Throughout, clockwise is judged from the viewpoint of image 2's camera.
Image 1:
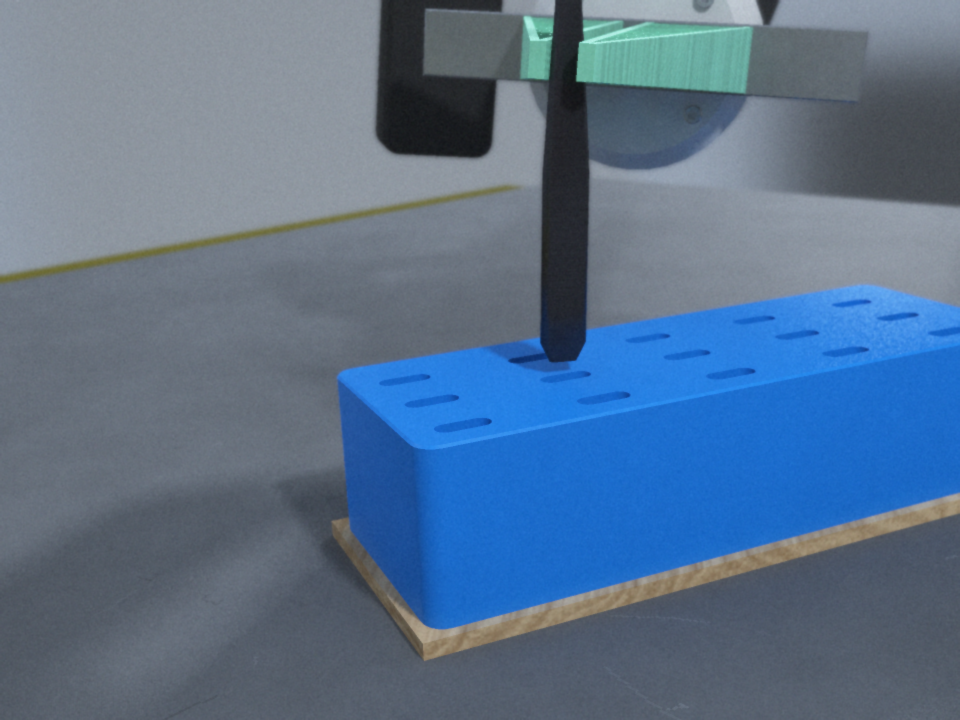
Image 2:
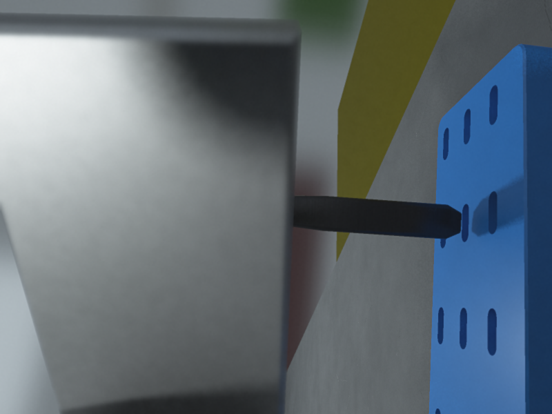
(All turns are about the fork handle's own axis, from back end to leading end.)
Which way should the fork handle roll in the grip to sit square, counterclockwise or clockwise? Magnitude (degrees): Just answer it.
30.2 degrees clockwise
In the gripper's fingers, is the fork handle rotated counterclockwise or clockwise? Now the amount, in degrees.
30.2 degrees counterclockwise
